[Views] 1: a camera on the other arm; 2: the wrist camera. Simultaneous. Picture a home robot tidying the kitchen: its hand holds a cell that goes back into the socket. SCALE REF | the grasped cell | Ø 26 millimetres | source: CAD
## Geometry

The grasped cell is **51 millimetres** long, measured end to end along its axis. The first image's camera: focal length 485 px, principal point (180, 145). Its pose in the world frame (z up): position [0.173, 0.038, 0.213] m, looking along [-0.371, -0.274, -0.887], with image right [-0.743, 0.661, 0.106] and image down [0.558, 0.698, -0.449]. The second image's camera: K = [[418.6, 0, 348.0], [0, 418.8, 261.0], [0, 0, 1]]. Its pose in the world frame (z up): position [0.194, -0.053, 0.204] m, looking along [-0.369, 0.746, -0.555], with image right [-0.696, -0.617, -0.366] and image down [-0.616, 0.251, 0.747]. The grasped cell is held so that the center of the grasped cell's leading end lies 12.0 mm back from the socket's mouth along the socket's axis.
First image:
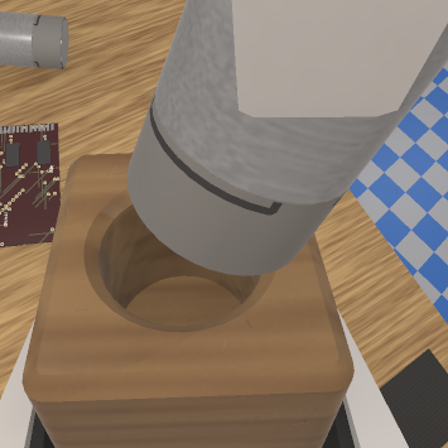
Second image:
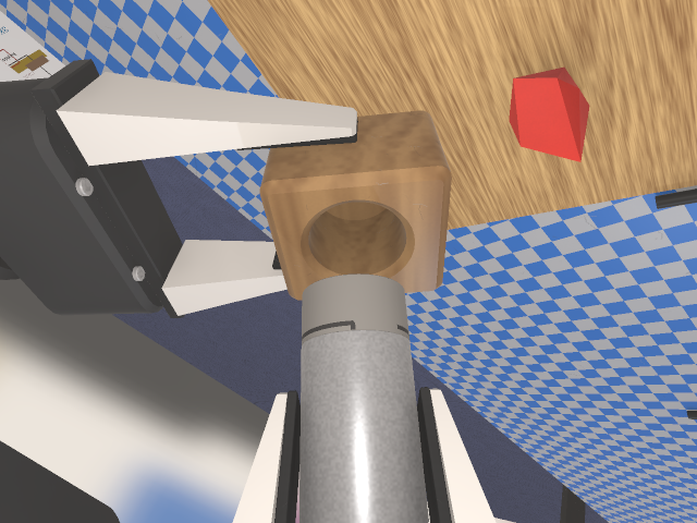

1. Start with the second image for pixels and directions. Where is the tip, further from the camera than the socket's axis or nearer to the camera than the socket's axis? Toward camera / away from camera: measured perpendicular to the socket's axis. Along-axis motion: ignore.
further

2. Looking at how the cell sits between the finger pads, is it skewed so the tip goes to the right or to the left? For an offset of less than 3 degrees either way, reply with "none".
none

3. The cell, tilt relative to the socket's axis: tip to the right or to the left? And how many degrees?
1 degree left

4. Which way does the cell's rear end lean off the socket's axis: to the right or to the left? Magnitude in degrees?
1 degree right

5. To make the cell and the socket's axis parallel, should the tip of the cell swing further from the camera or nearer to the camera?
further

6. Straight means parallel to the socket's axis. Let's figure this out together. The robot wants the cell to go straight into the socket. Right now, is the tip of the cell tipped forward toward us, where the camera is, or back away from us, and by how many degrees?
Forward toward us, 20 degrees.

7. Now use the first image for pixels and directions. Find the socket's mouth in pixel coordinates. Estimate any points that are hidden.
(180, 241)

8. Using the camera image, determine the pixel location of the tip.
(217, 196)

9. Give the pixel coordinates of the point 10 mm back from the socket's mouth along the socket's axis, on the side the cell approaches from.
(179, 197)

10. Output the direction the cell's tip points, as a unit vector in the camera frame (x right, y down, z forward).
[-0.31, 0.73, 0.61]

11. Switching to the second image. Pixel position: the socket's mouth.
(357, 246)

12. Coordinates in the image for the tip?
(353, 294)

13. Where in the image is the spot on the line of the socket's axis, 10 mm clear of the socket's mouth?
(358, 273)

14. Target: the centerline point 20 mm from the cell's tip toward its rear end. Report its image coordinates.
(357, 373)

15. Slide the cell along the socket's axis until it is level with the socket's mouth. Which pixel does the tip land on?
(352, 261)

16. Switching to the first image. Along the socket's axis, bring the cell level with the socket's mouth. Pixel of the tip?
(215, 249)

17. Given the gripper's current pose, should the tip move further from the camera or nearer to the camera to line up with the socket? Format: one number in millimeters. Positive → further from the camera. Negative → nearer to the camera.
1.6

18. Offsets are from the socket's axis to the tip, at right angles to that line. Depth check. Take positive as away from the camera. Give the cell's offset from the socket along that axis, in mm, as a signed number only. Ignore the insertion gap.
-1.6

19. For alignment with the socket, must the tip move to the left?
yes

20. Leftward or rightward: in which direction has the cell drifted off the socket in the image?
Rightward
